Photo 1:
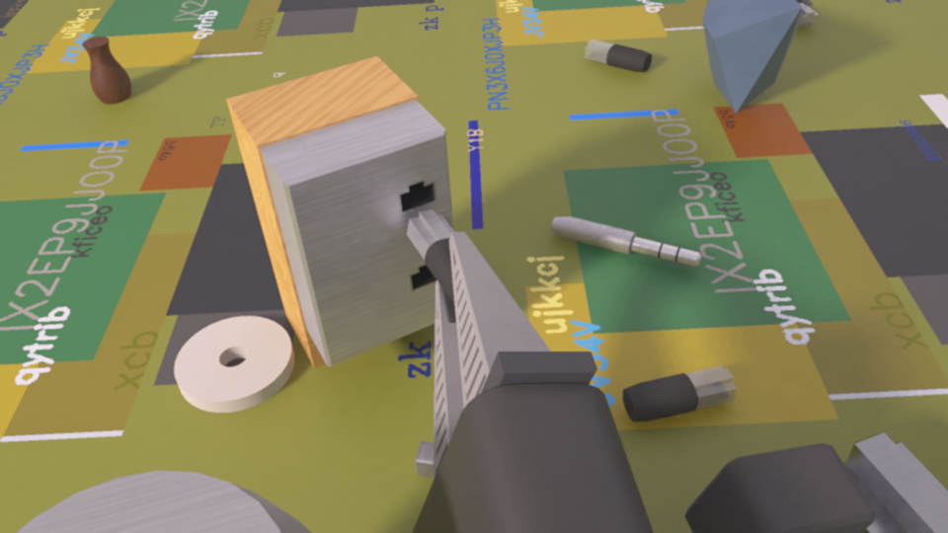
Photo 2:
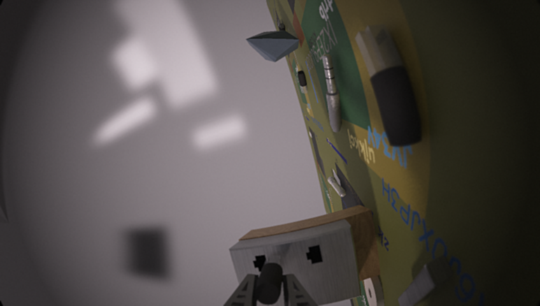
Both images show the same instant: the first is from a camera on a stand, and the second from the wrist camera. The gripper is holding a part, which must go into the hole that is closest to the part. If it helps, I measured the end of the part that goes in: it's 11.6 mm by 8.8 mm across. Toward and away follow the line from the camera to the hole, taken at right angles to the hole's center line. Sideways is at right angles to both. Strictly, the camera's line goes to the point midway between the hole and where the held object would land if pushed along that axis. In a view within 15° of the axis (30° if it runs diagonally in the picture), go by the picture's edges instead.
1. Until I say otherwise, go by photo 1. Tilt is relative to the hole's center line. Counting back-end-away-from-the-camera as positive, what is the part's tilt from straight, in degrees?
5 degrees

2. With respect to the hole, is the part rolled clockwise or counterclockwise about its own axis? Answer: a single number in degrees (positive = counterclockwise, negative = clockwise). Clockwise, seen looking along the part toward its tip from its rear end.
-13

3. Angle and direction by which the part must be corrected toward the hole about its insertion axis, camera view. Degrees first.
13° counterclockwise

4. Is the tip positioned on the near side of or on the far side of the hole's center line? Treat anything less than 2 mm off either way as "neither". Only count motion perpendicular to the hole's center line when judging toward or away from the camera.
far side

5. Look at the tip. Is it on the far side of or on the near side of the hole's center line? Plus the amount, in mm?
8.1 mm to the far side
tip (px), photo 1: (423, 223)
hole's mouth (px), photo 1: (417, 197)
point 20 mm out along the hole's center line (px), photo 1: (445, 229)
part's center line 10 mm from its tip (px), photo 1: (436, 241)
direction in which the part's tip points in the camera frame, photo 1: [-0.47, -0.63, 0.62]
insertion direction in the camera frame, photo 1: [-0.47, -0.56, 0.68]
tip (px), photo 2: (274, 263)
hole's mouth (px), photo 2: (262, 263)
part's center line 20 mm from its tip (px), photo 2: (271, 277)
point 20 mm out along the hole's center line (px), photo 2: (253, 276)
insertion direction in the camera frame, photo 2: [0.20, 0.16, 0.97]
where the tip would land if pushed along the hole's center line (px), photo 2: (275, 261)
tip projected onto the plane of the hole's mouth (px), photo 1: (420, 219)

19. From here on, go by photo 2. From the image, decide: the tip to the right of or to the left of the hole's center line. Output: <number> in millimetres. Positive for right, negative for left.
7.1

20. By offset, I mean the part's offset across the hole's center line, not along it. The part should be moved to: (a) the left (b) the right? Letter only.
a
